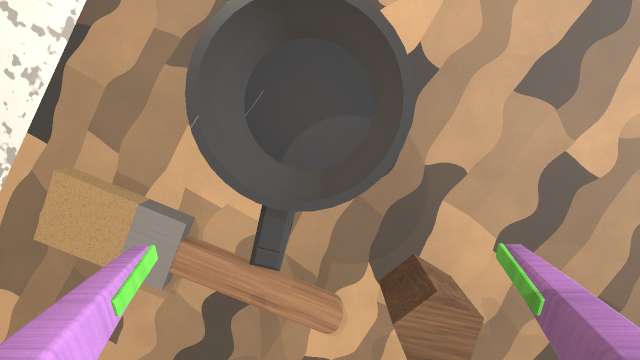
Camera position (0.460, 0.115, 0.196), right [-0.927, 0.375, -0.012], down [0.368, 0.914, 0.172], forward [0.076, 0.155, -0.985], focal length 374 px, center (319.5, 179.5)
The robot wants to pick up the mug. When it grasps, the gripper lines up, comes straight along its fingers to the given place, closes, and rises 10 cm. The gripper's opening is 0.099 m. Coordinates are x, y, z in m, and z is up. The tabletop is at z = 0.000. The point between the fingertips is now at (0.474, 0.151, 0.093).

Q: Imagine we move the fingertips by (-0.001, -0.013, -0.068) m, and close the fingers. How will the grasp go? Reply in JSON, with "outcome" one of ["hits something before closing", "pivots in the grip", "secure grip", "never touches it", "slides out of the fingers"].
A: {"outcome": "secure grip"}

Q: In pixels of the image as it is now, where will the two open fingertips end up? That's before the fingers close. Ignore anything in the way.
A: (210, 172) and (423, 171)

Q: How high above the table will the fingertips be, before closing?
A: 0.024 m

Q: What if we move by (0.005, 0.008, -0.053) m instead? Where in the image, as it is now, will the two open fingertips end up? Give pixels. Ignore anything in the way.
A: (209, 227) and (436, 226)

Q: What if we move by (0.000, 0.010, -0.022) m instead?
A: (196, 254) and (476, 253)
